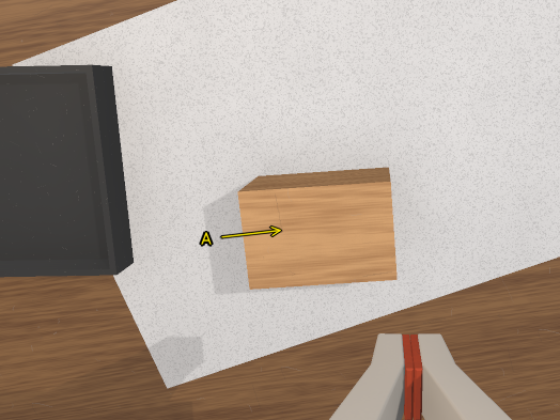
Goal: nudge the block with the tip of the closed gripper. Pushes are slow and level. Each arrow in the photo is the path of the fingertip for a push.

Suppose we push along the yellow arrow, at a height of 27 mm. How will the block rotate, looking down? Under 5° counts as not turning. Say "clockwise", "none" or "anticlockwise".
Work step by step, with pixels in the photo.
The push goes from [221, 237] to [280, 230].
In the photo, it goes mostly right.
The center of mass is at [323, 224].
The push's line passes through the center of mass.
Pushing right, through the center of mass, slides it with almost no turn.
Answer: none
